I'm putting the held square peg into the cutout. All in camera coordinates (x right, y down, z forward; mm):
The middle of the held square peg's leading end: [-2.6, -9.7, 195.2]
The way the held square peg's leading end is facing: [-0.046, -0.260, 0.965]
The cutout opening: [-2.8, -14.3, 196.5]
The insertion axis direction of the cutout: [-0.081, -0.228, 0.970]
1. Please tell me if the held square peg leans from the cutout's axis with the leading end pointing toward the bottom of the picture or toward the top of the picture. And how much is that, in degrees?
2° up

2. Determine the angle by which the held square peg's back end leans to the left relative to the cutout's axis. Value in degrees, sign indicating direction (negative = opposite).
2

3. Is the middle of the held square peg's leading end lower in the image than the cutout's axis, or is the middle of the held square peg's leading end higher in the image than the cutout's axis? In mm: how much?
4.2 mm lower
